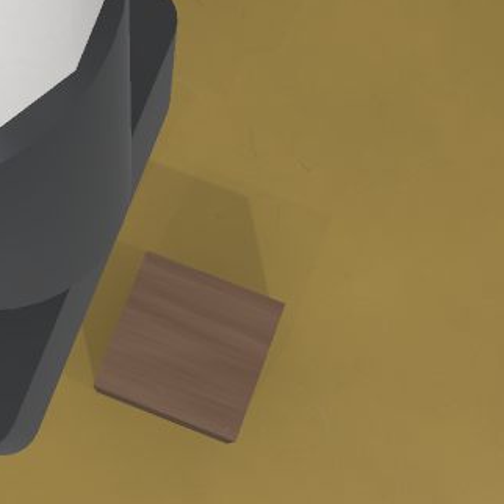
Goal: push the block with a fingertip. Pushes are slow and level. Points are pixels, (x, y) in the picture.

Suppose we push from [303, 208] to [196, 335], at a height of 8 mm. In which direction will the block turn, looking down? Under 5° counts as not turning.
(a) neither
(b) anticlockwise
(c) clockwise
a
